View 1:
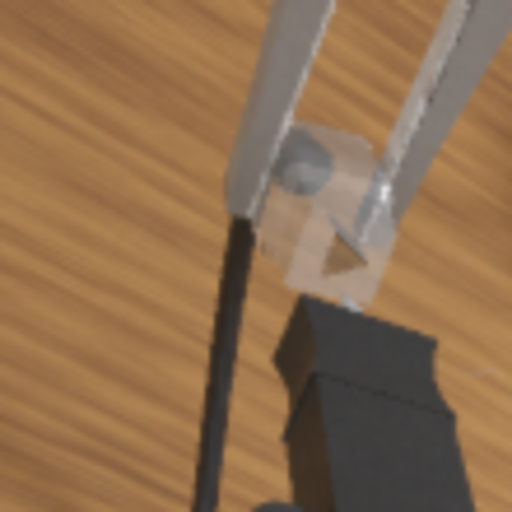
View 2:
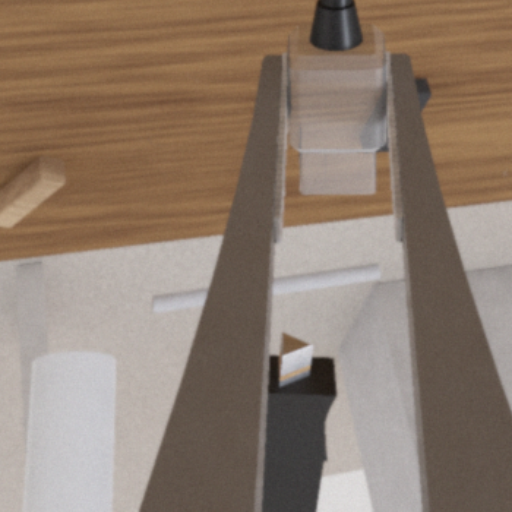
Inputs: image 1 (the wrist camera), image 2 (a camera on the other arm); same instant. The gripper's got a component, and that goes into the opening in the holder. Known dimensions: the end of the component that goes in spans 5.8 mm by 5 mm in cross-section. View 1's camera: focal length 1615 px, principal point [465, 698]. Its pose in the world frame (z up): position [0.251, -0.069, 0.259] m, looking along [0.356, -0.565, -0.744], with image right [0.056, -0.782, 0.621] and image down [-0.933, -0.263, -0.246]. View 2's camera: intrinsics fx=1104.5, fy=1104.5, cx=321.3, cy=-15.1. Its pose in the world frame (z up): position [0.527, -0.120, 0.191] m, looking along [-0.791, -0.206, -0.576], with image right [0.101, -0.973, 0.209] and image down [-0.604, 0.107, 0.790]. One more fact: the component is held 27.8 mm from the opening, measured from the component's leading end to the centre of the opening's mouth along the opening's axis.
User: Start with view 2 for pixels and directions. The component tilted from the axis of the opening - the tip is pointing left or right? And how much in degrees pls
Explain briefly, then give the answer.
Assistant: Tip at [292, 344]
30 mm back along its center line: [276, 476]
If it were straight, that would be at [297, 480]
The difference has a component of 20.6 px left
At about 5.76 px/mm, that's 20.6 / 5.76 = 3.6 mm
Its tail end leans asin(3.6 / 30) = 7° that way, so its tip points right
Answer: Right, 7 degrees
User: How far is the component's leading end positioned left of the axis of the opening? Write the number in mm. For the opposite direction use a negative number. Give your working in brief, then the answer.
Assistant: Tip at [292, 344], opening at [337, 175]
Gap along the axis ≈ 27.8 mm
Pushed straight in, it lands at [287, 201]
Its miss has a component of 50.6 px left
Scale that way ≈ 6.44 px/mm
Offset = 50.6 / 6.44 = 7.9 mm
Answer: 7.9
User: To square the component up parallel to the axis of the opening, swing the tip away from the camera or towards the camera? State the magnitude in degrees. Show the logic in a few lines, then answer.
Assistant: Tip at [292, 344]
30 mm back along its center line: [276, 476]
If it were straight, that would be at [297, 480]
The difference has a component of 2.9 px away from the camera
At about 4.67 px/mm, that's 2.9 / 4.67 = 0.6 mm
Its tail end leans asin(0.6 / 30) = 1° that way, so its tip points towards the camera
Answer: Away, 1 degree
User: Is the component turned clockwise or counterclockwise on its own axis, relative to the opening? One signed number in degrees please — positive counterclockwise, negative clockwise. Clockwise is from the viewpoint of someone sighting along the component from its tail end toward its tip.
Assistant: -3
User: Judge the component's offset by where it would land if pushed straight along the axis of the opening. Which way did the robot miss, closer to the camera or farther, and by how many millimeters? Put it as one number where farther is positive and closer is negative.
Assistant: -6.7 mm
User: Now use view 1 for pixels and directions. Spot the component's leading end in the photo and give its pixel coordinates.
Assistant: [349, 318]
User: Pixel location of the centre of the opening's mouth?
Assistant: [341, 259]
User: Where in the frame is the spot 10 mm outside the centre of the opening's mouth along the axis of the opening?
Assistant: [358, 301]
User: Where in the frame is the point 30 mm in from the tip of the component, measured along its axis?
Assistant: [379, 483]
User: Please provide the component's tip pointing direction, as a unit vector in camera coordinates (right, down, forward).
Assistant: [-0.14, -0.68, 0.71]
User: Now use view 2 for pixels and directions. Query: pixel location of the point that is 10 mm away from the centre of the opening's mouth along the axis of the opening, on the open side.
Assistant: [338, 227]
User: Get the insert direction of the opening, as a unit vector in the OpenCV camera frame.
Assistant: [-0.02, -0.92, -0.40]
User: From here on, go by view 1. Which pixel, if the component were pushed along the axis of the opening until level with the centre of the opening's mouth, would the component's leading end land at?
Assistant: [299, 194]
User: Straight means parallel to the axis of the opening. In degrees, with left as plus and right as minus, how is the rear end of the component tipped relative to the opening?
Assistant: +6°
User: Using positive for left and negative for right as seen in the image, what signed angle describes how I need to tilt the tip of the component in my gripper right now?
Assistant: 6°
